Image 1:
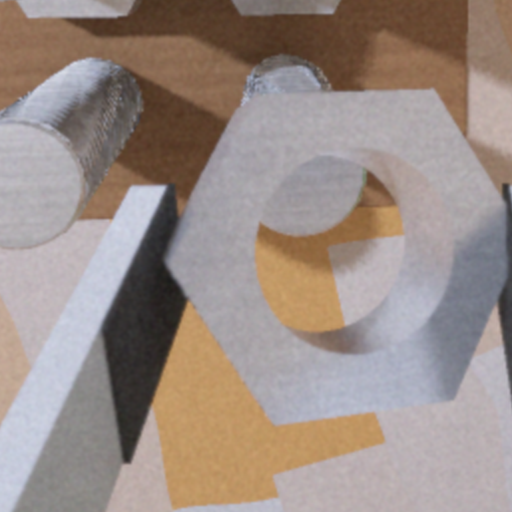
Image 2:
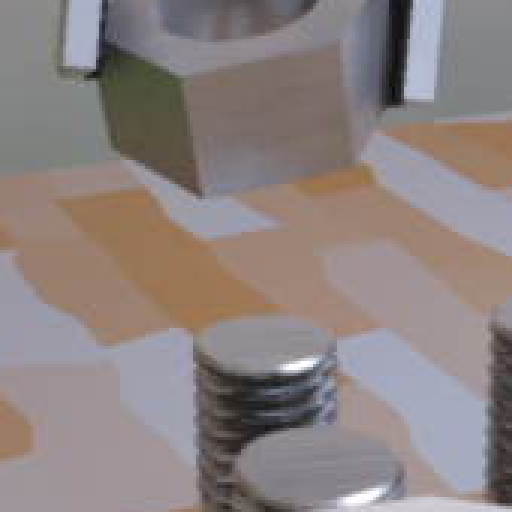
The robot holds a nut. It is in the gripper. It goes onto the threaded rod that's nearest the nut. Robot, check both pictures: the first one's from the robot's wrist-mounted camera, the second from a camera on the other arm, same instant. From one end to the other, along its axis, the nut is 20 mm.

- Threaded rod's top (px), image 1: [302, 175]
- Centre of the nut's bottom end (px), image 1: [320, 242]
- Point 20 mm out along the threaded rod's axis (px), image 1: [308, 206]
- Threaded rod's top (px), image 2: [264, 339]
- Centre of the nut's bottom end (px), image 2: [254, 119]
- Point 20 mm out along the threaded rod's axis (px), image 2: [262, 220]
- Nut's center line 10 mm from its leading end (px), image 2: [246, 61]
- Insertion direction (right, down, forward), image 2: [0.03, 0.94, 0.34]
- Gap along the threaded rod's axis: 36.1 mm
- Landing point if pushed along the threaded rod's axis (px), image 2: [259, 338]
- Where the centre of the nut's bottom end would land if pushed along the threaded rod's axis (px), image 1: [307, 179]

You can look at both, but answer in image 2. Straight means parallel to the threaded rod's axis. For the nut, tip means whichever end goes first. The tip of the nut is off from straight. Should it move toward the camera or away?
toward

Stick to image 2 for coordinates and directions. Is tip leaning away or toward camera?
away

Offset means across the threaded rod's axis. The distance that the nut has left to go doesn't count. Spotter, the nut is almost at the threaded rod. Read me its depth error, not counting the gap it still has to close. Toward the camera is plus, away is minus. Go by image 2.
-0.6 mm

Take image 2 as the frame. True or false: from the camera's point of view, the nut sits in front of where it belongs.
False

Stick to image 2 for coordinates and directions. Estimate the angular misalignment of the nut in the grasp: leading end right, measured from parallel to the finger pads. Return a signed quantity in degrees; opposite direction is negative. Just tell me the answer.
+18

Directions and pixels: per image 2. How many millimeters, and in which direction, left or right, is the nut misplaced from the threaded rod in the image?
0.9 mm, left

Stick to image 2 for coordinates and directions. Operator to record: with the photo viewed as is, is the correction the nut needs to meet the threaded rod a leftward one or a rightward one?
Rightward

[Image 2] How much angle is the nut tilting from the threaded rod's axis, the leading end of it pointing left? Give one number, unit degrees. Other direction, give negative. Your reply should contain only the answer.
-7

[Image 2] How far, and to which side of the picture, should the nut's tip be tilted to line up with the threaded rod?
7° to the left

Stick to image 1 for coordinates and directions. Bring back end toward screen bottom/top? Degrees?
Toward screen bottom, 15°
